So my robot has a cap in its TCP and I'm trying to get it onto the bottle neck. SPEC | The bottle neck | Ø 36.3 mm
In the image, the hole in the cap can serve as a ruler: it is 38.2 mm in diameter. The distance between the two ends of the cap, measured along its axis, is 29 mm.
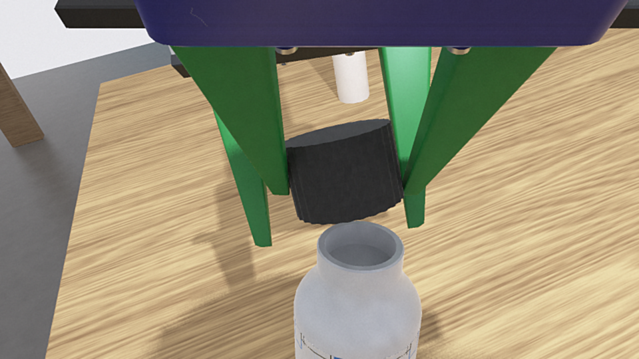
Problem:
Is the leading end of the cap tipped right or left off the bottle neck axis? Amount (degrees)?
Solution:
Right, 14 deg
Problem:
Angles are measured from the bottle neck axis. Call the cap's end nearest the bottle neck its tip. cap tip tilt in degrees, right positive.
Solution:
14
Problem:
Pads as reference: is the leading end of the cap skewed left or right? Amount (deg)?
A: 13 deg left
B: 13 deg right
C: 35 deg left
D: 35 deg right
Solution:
B
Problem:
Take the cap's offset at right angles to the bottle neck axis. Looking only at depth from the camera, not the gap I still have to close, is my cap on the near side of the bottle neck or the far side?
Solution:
It's on the far side.
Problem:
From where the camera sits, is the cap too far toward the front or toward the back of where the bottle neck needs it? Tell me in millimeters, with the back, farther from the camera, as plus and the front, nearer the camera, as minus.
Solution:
+2.1 mm
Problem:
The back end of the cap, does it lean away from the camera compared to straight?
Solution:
Yes
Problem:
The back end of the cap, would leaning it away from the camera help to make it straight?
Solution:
No
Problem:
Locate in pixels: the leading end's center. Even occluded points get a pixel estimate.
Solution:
(350, 203)
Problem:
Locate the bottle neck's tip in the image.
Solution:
(360, 243)
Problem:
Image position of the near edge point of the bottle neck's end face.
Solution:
(359, 270)
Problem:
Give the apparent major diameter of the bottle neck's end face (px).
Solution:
84 px
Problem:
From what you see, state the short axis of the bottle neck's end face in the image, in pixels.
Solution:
49 px
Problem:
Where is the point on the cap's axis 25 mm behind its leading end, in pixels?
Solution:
(337, 143)
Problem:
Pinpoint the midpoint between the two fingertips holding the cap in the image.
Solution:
(345, 191)
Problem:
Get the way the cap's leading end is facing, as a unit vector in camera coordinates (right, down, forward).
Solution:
[0.22, 0.95, 0.23]
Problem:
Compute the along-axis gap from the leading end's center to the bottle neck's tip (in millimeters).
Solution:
17.9 mm
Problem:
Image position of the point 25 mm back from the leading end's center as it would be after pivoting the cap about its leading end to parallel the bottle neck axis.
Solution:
(352, 145)
